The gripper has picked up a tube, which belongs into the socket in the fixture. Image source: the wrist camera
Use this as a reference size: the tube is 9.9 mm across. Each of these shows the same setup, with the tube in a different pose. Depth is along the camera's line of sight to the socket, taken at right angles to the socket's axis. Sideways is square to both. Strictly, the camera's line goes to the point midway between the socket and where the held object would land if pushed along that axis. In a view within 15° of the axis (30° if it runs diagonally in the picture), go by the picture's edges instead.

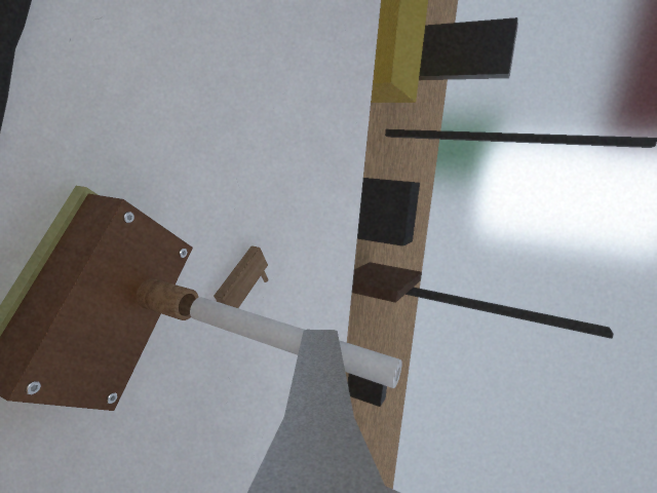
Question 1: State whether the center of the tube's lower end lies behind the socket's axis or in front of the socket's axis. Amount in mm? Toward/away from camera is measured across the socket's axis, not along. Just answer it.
0 mm
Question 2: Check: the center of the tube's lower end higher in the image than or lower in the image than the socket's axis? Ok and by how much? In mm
0 mm
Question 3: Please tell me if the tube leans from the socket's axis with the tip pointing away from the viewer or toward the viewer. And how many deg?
2° toward

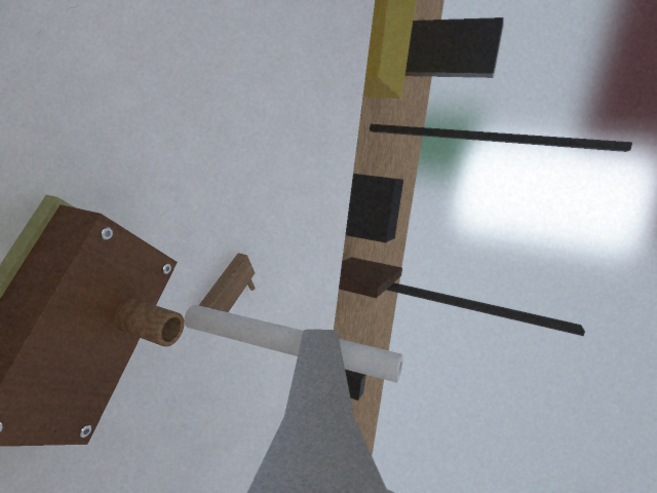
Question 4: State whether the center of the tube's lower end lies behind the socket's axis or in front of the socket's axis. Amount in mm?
8 mm behind
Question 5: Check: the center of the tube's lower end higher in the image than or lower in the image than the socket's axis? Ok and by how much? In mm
8 mm higher
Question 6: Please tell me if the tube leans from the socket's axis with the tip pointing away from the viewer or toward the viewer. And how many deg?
1° toward

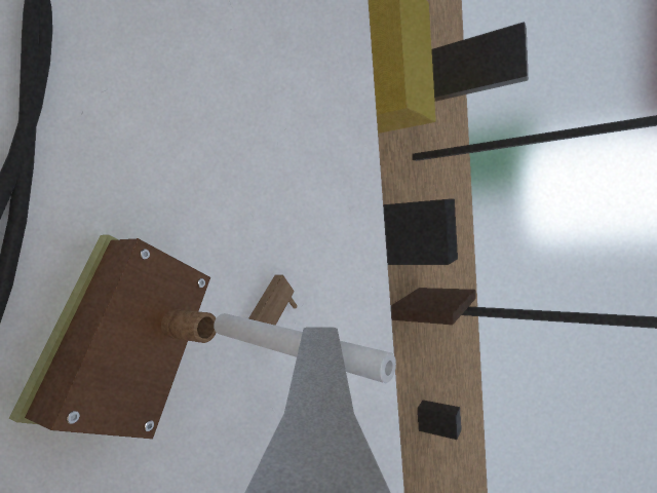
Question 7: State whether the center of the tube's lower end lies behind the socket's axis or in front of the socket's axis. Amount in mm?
4 mm behind
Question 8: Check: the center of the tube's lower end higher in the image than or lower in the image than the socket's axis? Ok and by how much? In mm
3 mm higher
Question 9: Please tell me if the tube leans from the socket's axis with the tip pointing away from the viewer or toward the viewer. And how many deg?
6° away

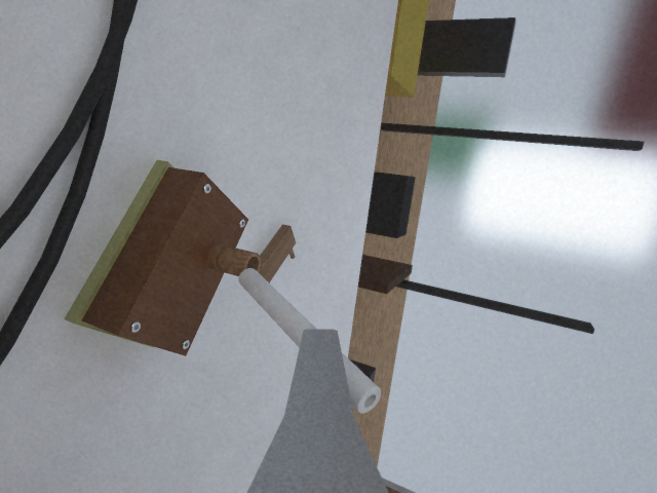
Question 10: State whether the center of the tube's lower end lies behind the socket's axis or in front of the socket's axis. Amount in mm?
10 mm in front
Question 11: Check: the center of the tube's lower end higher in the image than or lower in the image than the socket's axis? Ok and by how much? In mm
6 mm lower
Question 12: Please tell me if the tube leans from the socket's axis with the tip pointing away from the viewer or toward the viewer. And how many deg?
23° away
